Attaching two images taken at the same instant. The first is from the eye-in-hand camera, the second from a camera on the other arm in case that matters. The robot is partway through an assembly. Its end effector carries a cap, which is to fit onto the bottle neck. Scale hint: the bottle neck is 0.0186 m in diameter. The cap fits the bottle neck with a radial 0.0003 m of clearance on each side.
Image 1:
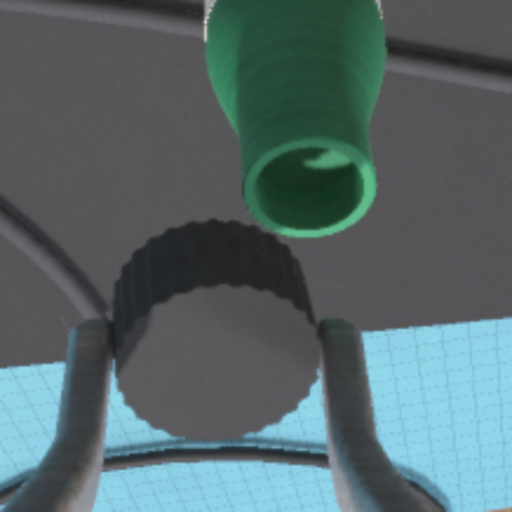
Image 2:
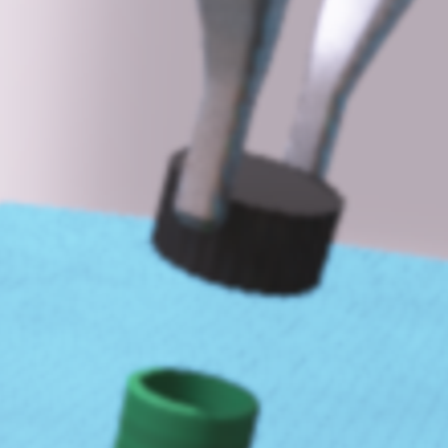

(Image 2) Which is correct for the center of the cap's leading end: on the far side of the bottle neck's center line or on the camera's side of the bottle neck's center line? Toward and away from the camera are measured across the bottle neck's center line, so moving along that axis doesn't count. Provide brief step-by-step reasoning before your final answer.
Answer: Image 2: leading end at (235, 259), bottle neck at (194, 390)
Image 1: leading end at (209, 297), bottle neck at (309, 190)
Let g be the gap along the axis, d the offset away from image 2's camera, and s the offset to the right in image 2
s ≈ 1.8 mm
In image 2 it looks 19.3 mm out along the axis: 0.95 g + 0.31 d = 19.3
In image 1 it looks -14.1 mm across the axis (right is positive): -0.95 d - 0.31 s = -14.1
Solving: g = 15.7 mm, d = 14.3 mm
=> Far side
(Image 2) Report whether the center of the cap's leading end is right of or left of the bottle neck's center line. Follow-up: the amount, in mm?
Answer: 1.8 mm right
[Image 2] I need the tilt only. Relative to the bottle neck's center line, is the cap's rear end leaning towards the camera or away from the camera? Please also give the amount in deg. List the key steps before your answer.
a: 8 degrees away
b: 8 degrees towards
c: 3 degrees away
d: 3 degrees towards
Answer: If it were straight, the cap would be seen about 78° from end-on
It's seen about 70° from end-on
Its rear end leans 78 - 70 = 8° towards the camera, so its leading end points away from the camera
=> b
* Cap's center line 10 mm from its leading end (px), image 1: (217, 352)
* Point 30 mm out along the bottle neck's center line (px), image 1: (326, 362)
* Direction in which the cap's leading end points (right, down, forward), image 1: [-0.10, -0.48, 0.87]
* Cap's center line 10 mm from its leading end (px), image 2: (253, 194)
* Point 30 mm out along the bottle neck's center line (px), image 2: (240, 174)
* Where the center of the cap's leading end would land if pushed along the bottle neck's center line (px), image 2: (213, 362)
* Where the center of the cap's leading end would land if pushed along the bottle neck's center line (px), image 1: (210, 213)
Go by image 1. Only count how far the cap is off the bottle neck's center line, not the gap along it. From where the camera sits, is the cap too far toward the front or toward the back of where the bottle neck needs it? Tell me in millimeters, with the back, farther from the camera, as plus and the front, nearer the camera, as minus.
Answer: +3.7 mm
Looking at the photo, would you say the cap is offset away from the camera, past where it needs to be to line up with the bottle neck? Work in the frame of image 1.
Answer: Yes
